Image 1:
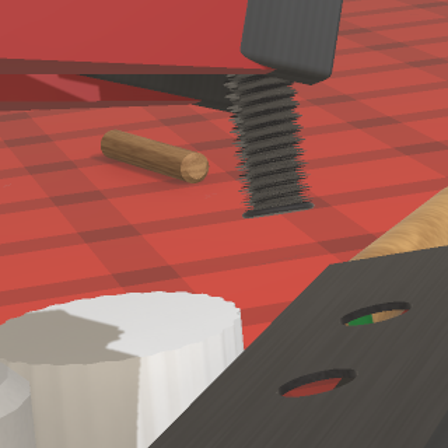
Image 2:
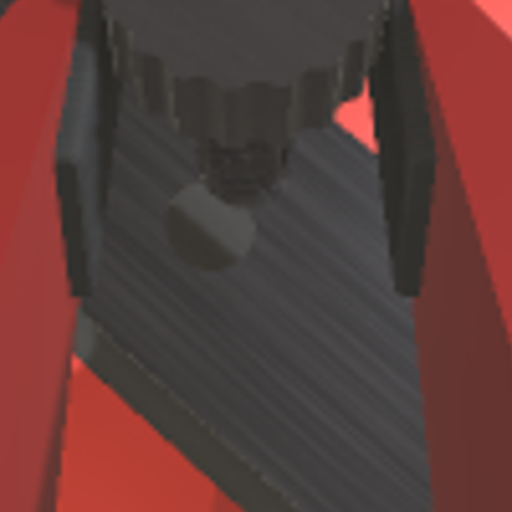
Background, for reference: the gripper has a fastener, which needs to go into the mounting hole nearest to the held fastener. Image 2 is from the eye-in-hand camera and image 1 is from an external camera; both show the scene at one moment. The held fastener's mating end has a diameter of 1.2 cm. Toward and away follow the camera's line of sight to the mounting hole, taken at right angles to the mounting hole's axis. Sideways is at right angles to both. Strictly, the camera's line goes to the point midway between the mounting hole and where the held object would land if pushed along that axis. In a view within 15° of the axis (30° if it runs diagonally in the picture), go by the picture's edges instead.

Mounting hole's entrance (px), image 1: [317, 382]
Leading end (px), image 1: [278, 213]
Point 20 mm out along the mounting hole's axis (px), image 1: [291, 262]
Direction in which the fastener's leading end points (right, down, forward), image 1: [0.15, 0.98, -0.11]
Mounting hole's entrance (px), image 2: [210, 224]
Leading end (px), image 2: [245, 166]
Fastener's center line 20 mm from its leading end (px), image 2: [245, 85]
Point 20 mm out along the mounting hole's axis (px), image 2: [232, 182]
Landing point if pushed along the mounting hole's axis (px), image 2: [212, 227]
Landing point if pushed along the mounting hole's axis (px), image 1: [315, 383]

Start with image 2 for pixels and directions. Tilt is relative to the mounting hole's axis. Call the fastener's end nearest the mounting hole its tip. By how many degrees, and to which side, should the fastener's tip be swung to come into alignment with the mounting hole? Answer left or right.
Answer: 12 degrees, left

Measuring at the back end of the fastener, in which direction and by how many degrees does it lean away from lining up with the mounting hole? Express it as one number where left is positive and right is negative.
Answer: +12°

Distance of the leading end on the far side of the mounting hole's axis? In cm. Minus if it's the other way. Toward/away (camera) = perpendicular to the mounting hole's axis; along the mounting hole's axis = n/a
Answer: 0.0

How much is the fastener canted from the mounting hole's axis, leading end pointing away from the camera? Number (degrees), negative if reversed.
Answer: -3

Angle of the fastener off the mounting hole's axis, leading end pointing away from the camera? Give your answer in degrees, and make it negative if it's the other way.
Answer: -3

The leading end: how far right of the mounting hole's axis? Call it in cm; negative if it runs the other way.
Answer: 0.0

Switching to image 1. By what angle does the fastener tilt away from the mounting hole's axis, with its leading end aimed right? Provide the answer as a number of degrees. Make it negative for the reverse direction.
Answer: -4
